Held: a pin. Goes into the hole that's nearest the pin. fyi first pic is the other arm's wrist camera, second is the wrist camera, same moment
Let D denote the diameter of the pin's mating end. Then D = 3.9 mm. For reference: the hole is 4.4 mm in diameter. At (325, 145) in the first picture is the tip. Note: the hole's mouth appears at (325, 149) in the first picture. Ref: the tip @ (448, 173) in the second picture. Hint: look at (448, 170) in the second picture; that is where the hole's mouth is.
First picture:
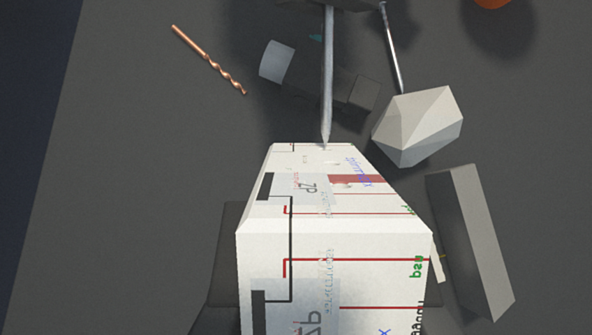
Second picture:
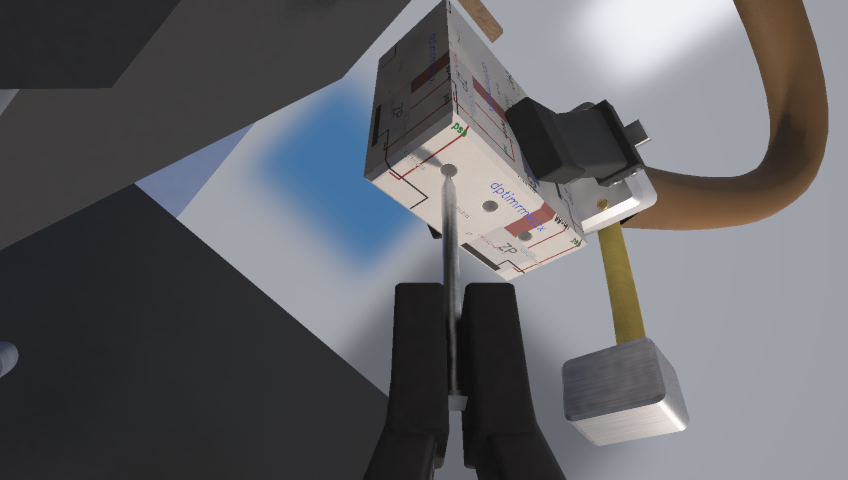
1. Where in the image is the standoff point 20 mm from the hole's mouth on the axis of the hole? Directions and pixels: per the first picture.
(327, 90)

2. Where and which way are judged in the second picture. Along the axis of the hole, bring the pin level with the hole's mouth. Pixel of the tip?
(448, 170)

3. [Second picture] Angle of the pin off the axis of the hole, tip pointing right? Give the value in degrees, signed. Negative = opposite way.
1

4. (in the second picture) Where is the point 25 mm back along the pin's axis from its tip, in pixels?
(450, 244)

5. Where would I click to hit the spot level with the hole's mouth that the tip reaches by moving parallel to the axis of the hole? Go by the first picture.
(325, 149)

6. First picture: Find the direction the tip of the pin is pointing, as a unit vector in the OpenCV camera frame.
[0.01, 0.97, 0.26]
